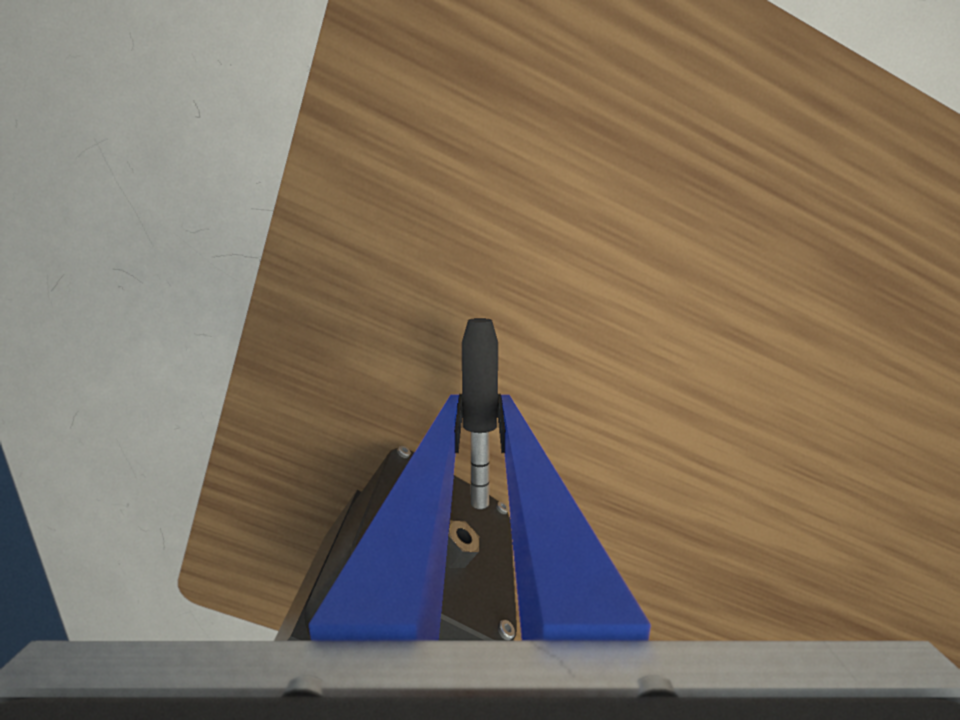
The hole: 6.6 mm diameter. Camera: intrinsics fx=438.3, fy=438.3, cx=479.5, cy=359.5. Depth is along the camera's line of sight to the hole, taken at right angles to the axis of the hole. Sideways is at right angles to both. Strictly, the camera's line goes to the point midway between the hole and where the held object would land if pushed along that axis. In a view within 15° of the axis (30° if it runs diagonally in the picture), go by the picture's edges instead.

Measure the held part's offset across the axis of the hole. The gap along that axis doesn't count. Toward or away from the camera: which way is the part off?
Away from the camera

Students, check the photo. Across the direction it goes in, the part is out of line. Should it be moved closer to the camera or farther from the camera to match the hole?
Closer

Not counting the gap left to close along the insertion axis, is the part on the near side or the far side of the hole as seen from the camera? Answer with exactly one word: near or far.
far

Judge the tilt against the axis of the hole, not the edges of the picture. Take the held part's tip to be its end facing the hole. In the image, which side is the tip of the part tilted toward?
Right
